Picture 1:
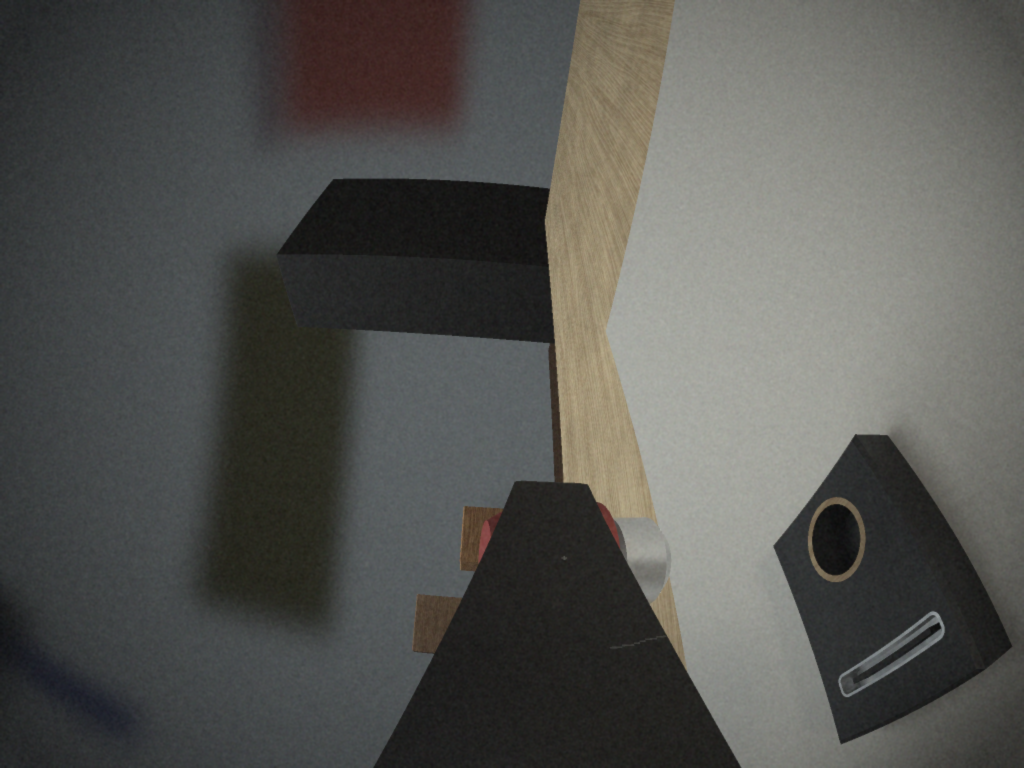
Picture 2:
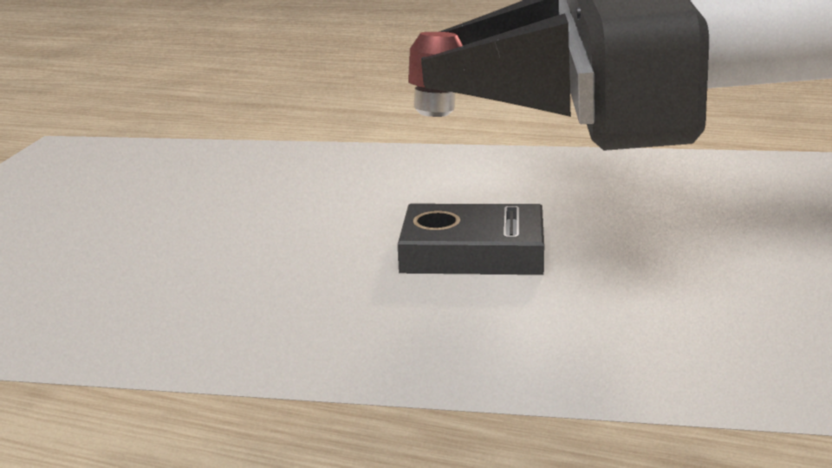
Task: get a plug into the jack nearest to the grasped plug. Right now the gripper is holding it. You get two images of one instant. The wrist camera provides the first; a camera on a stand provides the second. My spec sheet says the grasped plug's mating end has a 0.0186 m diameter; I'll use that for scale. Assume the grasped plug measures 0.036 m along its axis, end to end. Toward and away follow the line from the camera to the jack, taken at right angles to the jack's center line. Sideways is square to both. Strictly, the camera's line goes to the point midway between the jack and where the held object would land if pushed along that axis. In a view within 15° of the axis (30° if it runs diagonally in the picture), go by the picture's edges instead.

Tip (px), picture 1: (655, 560)
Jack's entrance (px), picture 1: (835, 539)
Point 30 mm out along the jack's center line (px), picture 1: (746, 551)
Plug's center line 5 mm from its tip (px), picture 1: (634, 561)
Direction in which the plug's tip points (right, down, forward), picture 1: [0.98, 0.10, 0.18]
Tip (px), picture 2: (433, 113)
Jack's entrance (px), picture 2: (436, 220)
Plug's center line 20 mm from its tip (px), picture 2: (436, 69)
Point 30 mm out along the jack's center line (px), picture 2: (434, 160)
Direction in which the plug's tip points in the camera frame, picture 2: [-0.05, 0.94, 0.33]
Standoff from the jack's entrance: 53.0 mm
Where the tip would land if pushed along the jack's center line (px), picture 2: (437, 221)
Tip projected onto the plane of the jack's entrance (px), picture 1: (833, 542)
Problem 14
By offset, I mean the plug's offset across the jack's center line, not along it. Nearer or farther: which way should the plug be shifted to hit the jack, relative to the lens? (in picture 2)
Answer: Farther
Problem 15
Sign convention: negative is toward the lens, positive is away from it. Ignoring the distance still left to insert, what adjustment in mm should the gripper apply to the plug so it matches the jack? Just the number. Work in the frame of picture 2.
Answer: 0.8
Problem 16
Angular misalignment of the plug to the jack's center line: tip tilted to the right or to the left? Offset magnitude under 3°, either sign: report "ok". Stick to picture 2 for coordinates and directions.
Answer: Left
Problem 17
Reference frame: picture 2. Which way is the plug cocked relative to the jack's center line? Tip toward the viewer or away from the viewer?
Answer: Toward
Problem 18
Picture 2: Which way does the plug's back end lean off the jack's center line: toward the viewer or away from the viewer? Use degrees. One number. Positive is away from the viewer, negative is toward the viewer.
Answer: 5
